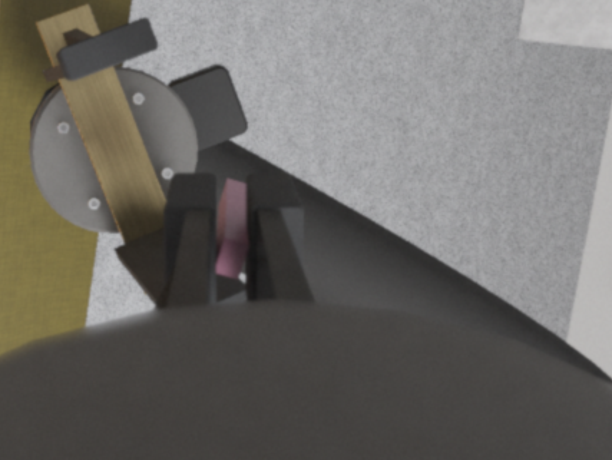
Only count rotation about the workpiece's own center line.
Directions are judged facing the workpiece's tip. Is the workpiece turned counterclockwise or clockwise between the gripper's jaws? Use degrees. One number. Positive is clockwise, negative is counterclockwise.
-16

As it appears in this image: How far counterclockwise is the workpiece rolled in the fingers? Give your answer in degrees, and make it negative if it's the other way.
-16
